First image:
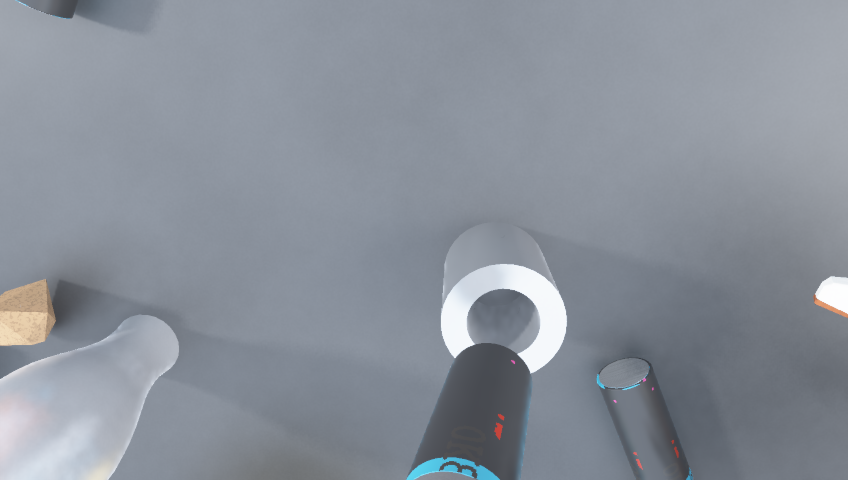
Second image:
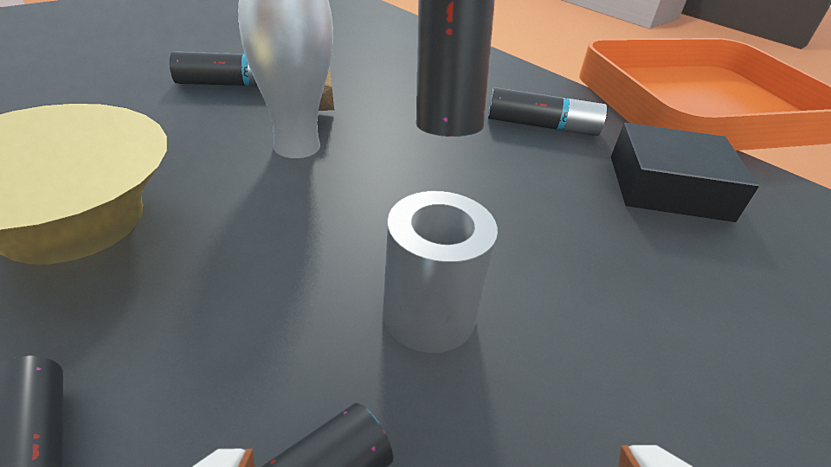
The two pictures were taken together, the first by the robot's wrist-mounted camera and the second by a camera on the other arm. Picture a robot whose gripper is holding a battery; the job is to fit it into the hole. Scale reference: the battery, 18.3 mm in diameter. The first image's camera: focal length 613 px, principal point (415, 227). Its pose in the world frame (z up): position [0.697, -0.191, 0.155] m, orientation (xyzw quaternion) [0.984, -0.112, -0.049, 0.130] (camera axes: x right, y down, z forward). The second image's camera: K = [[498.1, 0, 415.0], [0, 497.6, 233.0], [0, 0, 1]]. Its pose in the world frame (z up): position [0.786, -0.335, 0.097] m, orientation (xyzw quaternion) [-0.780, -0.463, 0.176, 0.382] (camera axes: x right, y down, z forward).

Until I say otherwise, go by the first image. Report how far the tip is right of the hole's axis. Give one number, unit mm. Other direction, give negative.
-4.9

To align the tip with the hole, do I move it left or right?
Right

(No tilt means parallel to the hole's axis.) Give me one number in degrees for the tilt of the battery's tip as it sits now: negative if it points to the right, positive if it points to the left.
-10°

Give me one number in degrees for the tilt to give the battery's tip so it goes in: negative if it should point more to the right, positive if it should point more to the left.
+10°
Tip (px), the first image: (490, 380)
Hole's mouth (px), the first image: (503, 323)
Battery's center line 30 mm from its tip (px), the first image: (468, 465)
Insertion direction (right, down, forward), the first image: [0.07, -0.27, 0.96]
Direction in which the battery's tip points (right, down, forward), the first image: [0.24, -0.27, 0.93]
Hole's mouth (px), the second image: (442, 223)
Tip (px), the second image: (449, 126)
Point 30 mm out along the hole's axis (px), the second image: (455, 136)
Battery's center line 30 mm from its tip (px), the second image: (456, 5)
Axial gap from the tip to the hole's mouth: 30.4 mm
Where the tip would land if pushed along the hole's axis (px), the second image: (437, 213)
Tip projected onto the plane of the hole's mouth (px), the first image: (484, 322)

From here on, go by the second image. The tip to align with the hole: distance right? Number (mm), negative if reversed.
2.1

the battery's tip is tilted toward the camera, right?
yes

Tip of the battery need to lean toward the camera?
No
